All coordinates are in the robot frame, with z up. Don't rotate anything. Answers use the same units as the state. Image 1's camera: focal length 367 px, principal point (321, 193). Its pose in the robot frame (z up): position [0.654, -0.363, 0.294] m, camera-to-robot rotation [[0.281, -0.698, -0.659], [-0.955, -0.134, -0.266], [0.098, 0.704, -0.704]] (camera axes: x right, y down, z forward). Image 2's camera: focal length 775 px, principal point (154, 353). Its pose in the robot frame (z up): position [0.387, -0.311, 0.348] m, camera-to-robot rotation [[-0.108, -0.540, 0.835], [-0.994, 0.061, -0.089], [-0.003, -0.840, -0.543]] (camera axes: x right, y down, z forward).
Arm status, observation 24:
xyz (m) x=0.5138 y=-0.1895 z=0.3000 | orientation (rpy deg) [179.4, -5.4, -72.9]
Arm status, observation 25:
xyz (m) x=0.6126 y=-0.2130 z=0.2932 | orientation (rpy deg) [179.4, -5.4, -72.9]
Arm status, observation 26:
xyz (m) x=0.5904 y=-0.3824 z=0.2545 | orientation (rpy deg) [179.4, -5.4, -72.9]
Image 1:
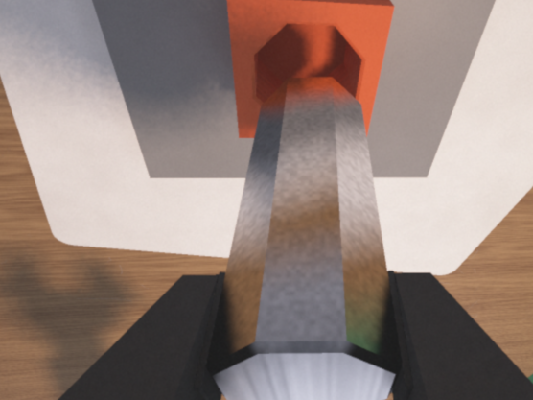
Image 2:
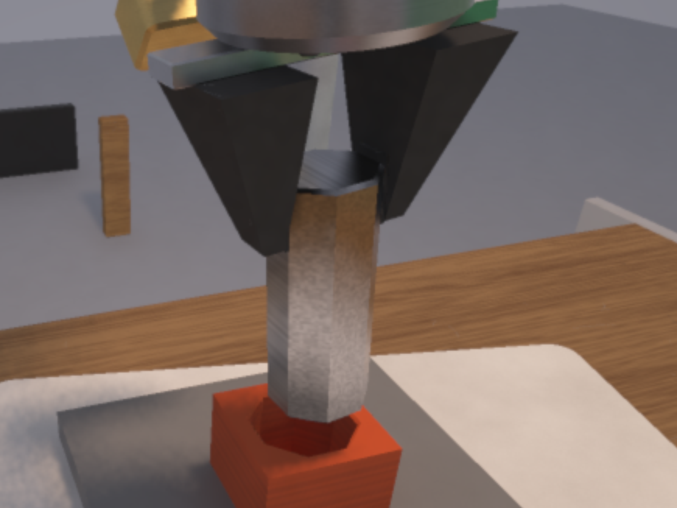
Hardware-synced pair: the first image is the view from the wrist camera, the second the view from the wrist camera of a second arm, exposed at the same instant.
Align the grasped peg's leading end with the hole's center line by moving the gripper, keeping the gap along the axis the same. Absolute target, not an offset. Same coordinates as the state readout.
x=0.5962 y=-0.3807 z=0.2545

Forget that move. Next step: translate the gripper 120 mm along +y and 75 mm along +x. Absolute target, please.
x=0.6654 y=-0.2624 z=0.2545

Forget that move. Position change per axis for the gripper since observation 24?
x=0.0766 y=-0.1929 z=-0.0455
